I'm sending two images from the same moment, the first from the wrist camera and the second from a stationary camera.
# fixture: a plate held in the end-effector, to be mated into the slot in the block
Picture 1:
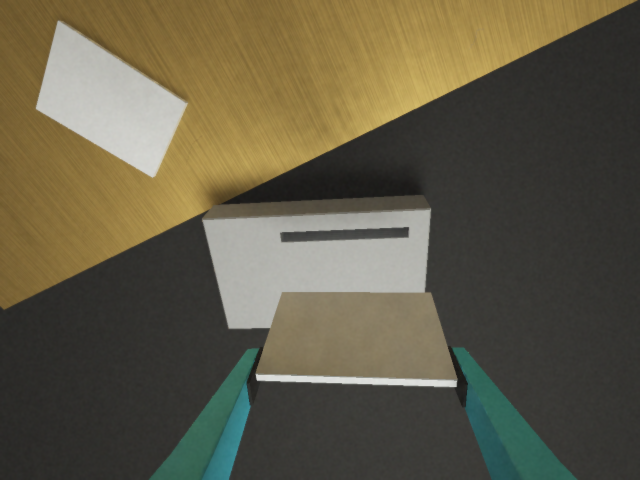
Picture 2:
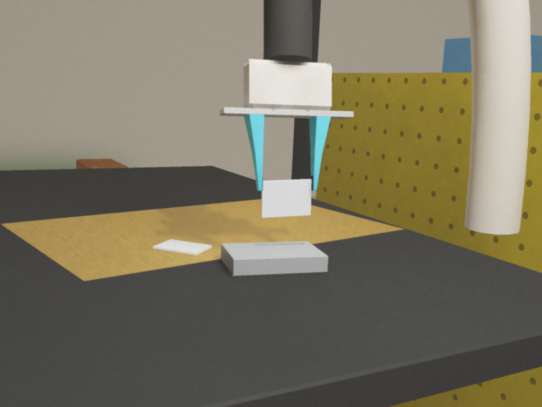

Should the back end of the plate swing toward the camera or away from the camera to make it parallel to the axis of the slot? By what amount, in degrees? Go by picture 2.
away, 1 degree

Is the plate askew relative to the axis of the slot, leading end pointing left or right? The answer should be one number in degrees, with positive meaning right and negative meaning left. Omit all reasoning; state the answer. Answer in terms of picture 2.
2

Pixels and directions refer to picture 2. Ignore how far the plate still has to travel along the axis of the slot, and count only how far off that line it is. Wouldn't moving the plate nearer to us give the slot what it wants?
No
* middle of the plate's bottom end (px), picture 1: (354, 294)
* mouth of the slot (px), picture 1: (343, 234)
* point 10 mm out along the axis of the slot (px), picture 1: (343, 246)
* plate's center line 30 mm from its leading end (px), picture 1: (353, 361)
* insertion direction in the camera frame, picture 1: [0.06, -0.45, 0.89]
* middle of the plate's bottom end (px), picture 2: (286, 216)
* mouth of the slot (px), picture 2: (279, 244)
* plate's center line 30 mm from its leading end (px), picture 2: (286, 186)
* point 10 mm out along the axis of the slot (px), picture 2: (279, 234)
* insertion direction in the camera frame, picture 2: [-0.04, 0.98, 0.18]
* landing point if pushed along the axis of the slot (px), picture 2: (284, 246)
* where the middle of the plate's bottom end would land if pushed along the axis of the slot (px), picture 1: (352, 251)

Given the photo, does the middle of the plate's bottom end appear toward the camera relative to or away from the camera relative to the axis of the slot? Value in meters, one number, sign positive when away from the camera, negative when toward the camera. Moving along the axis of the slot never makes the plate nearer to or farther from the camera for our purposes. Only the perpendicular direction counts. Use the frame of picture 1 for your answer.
0.0079

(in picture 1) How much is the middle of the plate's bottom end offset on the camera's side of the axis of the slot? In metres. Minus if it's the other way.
-0.0079

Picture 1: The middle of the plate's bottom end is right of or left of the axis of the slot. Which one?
right
